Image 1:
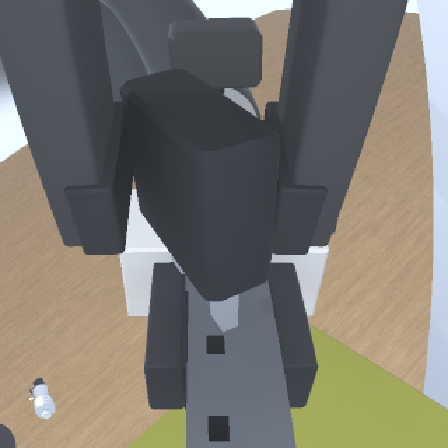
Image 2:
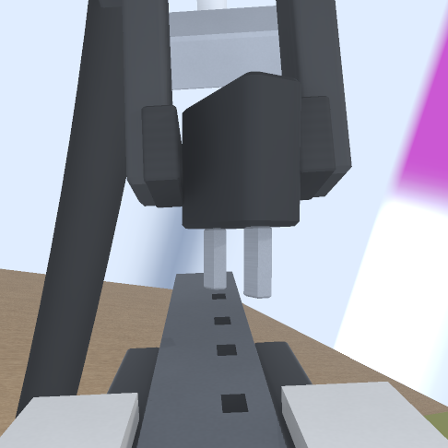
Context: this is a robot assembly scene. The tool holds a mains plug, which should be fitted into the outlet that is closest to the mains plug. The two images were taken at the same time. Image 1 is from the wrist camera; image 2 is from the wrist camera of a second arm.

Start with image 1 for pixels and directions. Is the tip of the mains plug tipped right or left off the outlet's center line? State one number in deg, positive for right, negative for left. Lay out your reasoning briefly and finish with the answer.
Tip at (202, 292)
50 mm back along its center line: (190, 111)
If it were straight, that would be at (204, 97)
The difference has a component of 12.7 px left
At about 5.26 px/mm, that's 12.7 / 5.26 = 2.4 mm
Its back end leans asin(2.4 / 50) = 3° that way, so its tip points right
Answer: +3
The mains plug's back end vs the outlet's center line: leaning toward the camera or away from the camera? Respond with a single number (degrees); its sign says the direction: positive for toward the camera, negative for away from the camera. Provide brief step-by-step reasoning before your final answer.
If it were straight, the mains plug would be seen about 51° from end-on
It's seen about 42° from end-on
Its back end leans 51 - 42 = 9° toward the camera, so its tip points away from the camera
Answer: +9
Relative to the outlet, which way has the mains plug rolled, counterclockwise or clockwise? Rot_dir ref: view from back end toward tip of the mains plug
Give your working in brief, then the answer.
Across its tip, its midline runs from (195, 294) to (209, 289)
Matched to the outlet, that would run from (195, 292) to (210, 291)
So it's rolled about 27° counterclockwise
Answer: Counterclockwise
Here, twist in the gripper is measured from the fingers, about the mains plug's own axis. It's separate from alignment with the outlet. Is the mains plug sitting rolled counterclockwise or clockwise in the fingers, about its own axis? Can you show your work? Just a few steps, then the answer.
Across its tip, its midline runs from (195, 294) to (209, 289)
Square in the fingers, that would run from (195, 292) to (210, 291)
So it's rolled about 27° counterclockwise
Answer: Counterclockwise
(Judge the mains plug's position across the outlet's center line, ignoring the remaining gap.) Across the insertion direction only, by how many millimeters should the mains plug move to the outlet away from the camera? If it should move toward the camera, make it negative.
+2.8 mm
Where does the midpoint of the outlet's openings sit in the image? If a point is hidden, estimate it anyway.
(214, 315)
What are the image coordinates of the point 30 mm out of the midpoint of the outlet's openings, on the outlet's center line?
(217, 220)
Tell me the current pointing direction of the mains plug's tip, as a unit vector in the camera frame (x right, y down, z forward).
[0.05, 0.60, 0.80]
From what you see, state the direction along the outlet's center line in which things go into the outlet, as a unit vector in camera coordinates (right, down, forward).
[0.00, 0.72, 0.70]
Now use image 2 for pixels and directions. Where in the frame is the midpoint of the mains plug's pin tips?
(234, 292)
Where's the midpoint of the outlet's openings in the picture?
(224, 334)
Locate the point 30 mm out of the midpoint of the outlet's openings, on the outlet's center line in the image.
(219, 221)
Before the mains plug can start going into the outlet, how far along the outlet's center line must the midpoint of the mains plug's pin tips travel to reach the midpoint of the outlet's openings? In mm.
10.5 mm
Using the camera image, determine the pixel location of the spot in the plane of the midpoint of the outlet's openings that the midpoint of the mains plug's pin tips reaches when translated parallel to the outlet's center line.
(235, 330)
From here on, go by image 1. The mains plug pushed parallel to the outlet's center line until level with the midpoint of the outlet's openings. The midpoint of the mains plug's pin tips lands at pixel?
(202, 322)
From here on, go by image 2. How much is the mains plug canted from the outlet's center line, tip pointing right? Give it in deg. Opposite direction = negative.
-3
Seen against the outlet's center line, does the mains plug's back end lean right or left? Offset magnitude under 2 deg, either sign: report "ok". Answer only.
Right
